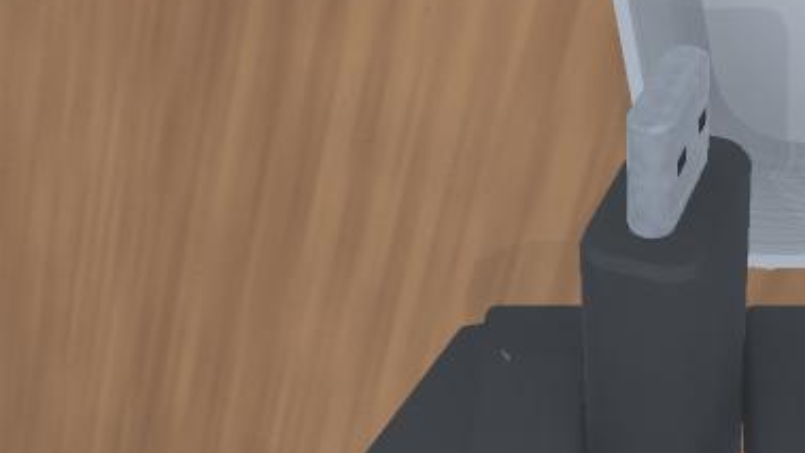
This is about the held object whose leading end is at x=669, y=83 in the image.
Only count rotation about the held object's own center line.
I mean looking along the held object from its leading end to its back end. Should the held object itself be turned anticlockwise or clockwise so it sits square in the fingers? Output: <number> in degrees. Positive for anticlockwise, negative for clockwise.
17.8
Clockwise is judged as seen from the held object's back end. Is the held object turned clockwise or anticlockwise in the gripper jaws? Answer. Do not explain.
Anticlockwise
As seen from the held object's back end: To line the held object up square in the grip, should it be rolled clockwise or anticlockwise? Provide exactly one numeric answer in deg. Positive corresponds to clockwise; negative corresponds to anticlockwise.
17.8
